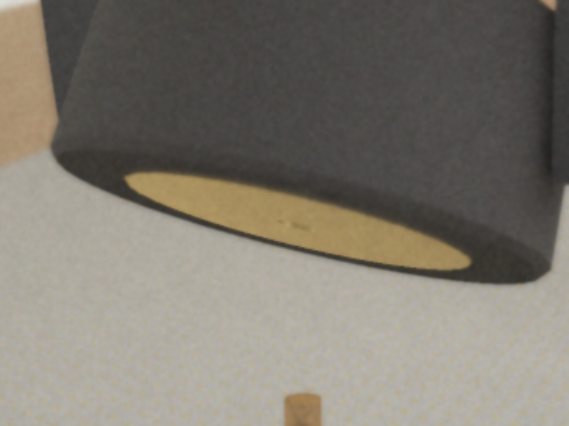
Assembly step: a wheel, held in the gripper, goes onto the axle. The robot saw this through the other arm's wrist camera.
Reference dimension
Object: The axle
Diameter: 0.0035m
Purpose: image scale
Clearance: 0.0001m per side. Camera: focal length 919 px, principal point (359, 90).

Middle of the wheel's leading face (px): (298, 226)
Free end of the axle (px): (302, 398)
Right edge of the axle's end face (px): (322, 398)
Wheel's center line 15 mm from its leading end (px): (335, 75)
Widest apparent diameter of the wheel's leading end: 516 px
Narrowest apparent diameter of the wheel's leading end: 70 px
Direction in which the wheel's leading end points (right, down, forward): [-0.22, 0.93, -0.28]
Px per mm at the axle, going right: 11.0
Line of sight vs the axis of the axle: 72°
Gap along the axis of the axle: 15.6 mm
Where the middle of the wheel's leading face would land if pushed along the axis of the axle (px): (298, 395)
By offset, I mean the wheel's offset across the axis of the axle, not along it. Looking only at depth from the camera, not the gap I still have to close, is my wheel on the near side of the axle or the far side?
It's on the far side.
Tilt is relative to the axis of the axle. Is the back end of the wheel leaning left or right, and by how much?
Right, 14°
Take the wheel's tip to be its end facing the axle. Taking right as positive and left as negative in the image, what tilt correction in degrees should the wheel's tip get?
14°
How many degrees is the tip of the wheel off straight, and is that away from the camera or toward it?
16°, toward the camera
